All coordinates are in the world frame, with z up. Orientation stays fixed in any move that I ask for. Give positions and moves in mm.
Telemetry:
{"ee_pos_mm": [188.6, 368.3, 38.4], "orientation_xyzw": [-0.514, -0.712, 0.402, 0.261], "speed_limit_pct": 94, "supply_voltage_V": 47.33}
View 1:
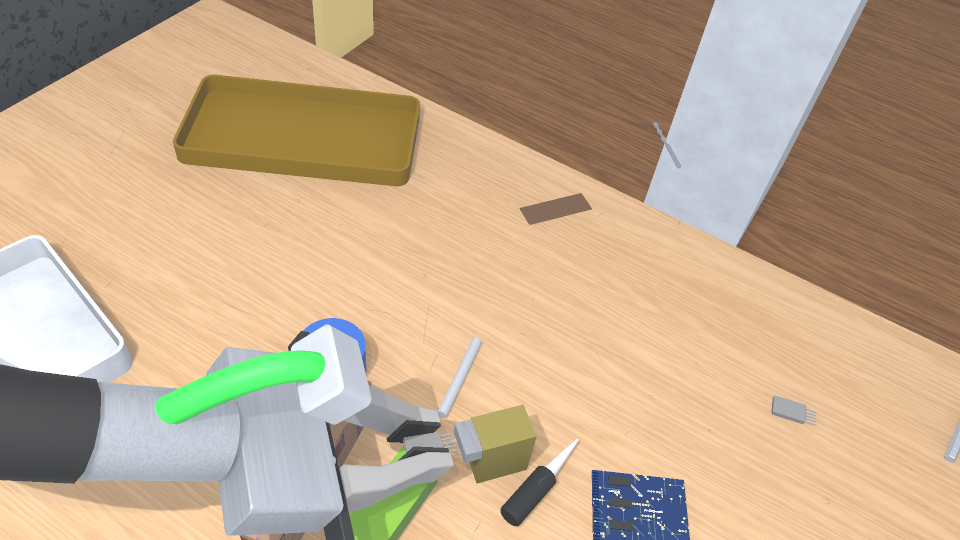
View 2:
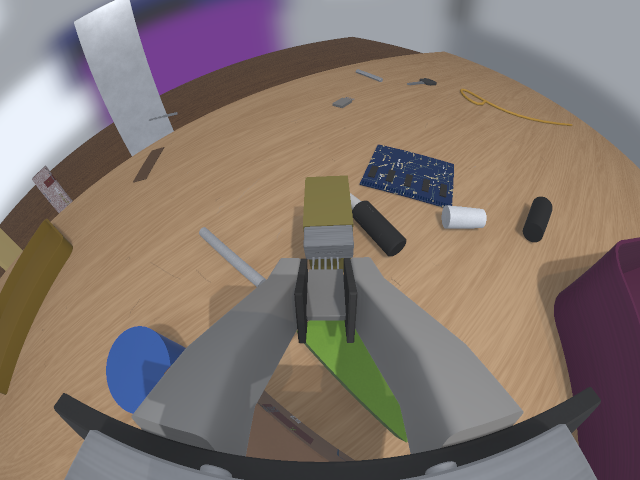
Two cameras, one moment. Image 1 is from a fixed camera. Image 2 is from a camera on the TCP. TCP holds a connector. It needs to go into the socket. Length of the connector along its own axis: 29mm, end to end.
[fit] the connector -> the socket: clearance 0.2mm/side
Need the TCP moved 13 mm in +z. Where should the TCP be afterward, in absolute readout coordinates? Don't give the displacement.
[188.6, 368.3, 51.4]
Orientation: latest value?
[-0.514, -0.712, 0.402, 0.261]
